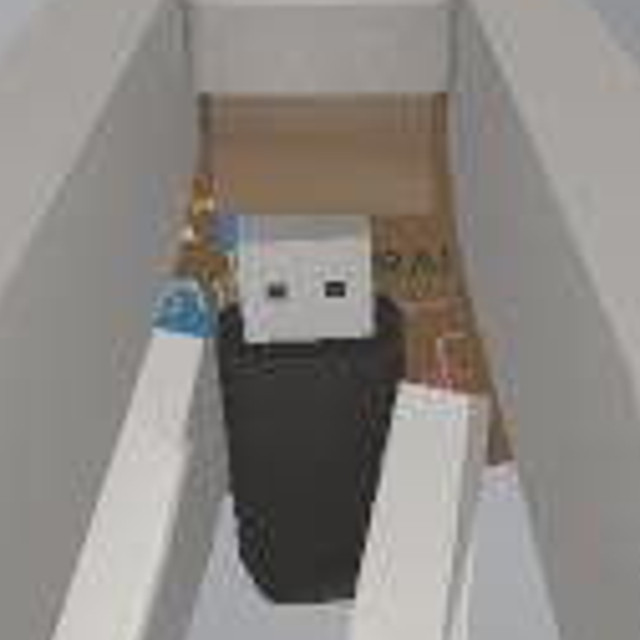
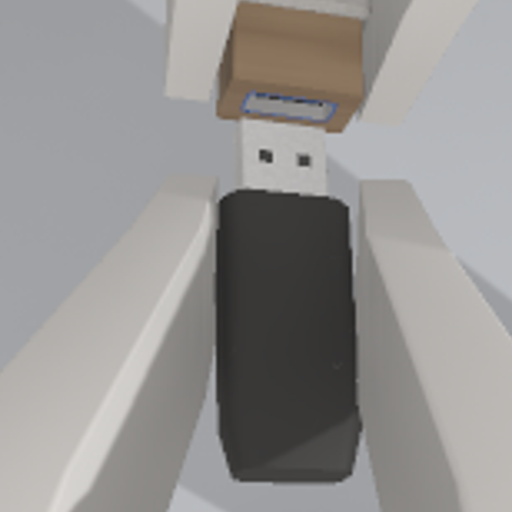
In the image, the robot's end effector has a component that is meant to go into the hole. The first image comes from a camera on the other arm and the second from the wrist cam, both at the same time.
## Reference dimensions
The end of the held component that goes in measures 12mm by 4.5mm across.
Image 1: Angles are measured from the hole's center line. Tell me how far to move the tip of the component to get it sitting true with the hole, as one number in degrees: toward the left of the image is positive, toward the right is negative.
-2°
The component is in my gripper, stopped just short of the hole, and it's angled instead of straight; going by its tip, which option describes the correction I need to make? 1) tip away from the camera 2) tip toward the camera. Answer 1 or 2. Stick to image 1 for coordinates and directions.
2
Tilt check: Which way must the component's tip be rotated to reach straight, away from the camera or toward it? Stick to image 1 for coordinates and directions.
The tip must be rotated 2° toward the camera.
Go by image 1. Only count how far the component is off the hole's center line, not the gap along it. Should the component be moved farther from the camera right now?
Yes
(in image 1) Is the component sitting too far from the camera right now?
No
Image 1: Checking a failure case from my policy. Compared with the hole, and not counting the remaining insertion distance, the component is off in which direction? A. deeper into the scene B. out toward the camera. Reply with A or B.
B
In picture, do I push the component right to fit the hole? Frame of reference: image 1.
Yes
